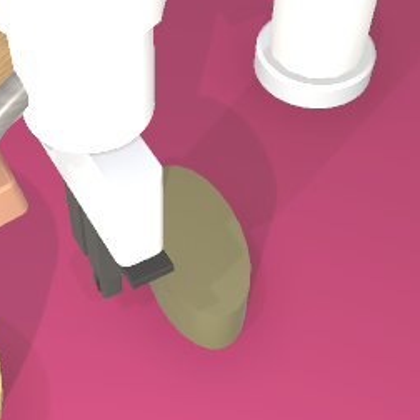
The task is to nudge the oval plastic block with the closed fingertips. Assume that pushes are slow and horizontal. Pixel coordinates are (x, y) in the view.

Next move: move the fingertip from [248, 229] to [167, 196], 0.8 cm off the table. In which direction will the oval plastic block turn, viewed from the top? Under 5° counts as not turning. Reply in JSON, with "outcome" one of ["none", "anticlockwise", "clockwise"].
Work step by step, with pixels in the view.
In the view, it goes mostly left.
The center of mass is at [193, 255]. Projected to the push's height, it's at [193, 265].
The push's line passes above the center of mass.
Pushing left, above the center of mass, turns it counterclockwise.
Answer: {"outcome": "anticlockwise"}
